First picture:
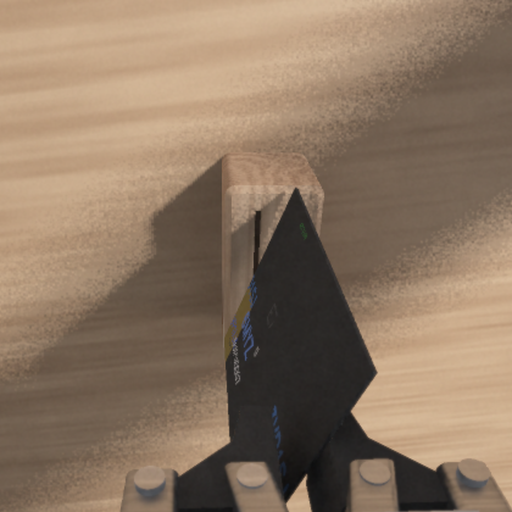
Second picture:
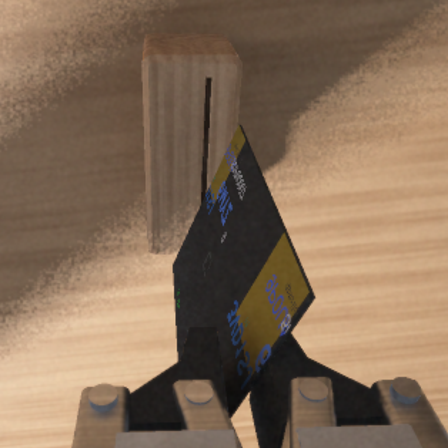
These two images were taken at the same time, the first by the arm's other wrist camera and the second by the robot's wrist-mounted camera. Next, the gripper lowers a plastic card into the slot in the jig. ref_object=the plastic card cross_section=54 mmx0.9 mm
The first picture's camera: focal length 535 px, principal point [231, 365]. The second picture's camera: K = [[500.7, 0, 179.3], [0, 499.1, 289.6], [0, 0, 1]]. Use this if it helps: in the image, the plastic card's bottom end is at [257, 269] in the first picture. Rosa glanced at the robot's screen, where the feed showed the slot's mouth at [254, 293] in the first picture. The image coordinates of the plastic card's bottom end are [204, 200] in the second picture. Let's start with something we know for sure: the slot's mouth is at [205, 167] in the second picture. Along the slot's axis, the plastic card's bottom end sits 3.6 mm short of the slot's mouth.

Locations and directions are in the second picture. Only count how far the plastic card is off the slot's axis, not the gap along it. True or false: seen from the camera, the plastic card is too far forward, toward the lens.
False

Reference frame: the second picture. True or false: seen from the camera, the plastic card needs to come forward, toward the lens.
True

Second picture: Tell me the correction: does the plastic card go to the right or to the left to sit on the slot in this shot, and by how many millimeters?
To the right, 2 millimeters

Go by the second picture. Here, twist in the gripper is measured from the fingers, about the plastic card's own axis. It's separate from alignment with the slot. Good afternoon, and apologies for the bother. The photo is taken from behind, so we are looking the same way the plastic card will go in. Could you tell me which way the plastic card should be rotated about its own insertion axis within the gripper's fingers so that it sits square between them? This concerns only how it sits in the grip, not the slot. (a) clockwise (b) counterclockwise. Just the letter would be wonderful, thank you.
b

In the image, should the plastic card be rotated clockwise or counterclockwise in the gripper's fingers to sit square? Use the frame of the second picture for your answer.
counterclockwise

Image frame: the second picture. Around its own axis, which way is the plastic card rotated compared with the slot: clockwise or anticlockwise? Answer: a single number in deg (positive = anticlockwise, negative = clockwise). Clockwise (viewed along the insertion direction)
-21
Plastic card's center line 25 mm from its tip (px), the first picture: [265, 311]
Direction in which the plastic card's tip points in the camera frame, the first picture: [-0.04, -0.59, 0.80]
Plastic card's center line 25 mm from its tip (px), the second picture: [210, 239]
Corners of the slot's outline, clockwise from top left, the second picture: [206, 80], [211, 80], [204, 238], [199, 238]
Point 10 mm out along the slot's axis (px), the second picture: [207, 179]
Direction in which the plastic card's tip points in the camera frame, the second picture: [-0.04, -0.59, 0.80]
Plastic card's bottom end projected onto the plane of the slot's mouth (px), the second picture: [203, 196]
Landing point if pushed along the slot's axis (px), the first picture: [256, 264]
